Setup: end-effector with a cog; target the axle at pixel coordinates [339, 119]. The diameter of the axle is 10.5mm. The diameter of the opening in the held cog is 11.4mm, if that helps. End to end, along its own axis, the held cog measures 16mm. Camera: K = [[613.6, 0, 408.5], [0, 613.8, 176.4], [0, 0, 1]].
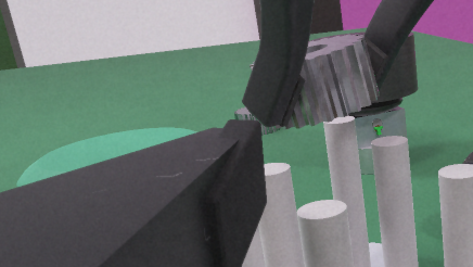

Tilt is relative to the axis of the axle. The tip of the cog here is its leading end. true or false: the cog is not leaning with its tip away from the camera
false
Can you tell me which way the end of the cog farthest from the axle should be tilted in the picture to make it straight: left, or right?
Right
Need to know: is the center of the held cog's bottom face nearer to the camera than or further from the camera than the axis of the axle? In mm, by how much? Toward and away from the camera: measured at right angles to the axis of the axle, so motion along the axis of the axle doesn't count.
33 mm nearer
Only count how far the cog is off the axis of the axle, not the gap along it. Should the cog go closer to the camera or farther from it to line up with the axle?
Farther
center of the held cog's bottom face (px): [324, 108]
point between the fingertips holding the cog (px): [315, 99]
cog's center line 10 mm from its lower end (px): [314, 73]
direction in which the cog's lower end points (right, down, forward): [0.22, 0.90, 0.37]
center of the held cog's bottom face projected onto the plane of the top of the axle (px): [329, 148]
